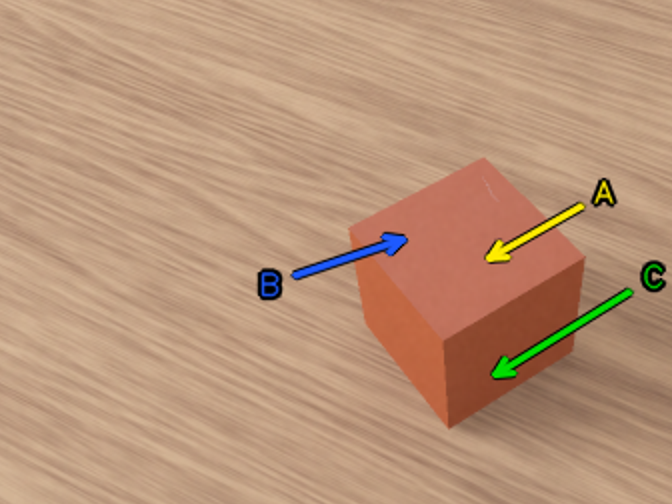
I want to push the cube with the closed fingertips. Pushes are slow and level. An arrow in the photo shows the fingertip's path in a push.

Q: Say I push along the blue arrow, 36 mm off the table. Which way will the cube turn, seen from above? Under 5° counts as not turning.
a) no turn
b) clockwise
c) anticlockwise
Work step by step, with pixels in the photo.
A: The push goes from [295, 275] to [402, 239].
In the photo, it goes mostly right.
The center of mass is at [466, 292]. Projected to the push's height, it's at [465, 267].
The push's line passes above the center of mass.
Pushing right, above the center of mass, turns it clockwise.
Answer: b
